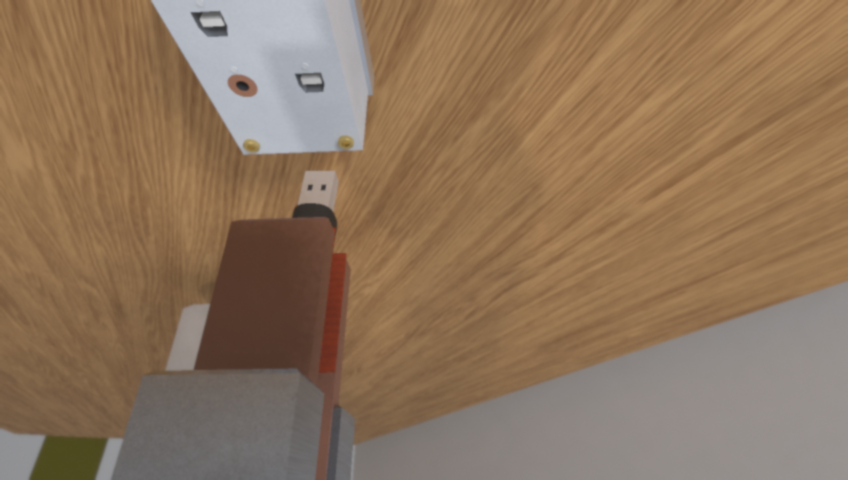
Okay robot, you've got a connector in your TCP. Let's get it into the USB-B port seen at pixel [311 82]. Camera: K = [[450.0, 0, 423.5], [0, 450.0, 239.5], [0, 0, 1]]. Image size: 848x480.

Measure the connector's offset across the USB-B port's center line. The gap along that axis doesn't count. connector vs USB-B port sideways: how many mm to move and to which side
8.0 mm, left
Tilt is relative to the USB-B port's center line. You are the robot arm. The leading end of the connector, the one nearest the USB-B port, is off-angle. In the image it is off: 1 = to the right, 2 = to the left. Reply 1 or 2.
1
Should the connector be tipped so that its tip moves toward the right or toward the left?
Its tip should move toward the left.
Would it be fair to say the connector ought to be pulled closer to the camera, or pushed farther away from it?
pushed
